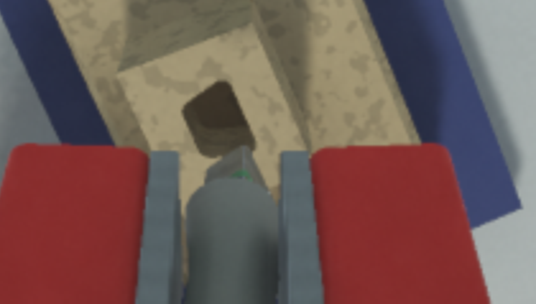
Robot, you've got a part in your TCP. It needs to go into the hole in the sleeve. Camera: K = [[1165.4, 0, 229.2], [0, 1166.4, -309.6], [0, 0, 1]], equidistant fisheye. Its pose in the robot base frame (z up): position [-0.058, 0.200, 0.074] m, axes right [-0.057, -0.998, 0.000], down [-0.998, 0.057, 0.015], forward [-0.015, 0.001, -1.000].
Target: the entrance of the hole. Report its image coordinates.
(217, 124)
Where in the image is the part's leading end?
(238, 183)
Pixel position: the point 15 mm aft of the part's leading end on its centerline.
(232, 286)
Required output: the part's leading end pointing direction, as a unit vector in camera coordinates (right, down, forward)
[0.04, -0.10, 0.99]
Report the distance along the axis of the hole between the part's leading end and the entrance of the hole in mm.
8.1 mm
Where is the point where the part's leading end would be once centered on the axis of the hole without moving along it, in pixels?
(216, 161)
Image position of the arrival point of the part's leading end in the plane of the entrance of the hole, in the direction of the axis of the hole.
(238, 145)
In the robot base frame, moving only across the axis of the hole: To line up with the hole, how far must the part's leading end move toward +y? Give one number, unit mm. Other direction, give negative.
1.7
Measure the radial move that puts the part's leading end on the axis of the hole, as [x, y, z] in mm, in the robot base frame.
[2.1, 1.7, 0.0]
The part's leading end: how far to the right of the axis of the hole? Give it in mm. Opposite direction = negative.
1.8
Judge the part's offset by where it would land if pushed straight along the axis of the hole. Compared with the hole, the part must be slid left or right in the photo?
Left
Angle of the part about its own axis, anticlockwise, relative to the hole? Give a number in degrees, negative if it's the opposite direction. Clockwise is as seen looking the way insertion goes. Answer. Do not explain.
0
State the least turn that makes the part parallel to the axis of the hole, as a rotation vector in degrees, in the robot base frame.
[2, 4, 0]
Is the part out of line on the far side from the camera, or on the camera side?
On the far side from the camera, 2.0 mm.
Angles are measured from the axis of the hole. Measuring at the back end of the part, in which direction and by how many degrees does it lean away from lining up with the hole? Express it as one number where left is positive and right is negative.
+2°
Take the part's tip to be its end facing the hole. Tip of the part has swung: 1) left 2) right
2
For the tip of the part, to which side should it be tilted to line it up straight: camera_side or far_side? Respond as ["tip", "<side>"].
["tip", "far_side"]
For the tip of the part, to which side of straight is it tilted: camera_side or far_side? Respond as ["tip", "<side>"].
["tip", "camera_side"]
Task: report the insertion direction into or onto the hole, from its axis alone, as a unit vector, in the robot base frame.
[0.00, 0.00, -1.00]
